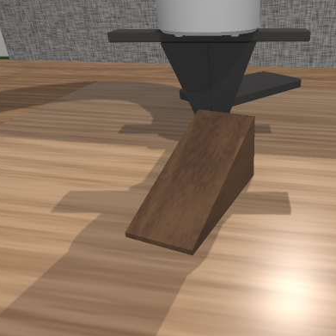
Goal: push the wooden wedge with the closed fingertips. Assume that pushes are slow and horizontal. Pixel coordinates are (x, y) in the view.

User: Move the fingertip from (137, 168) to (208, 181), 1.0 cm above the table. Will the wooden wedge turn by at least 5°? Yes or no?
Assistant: Yes
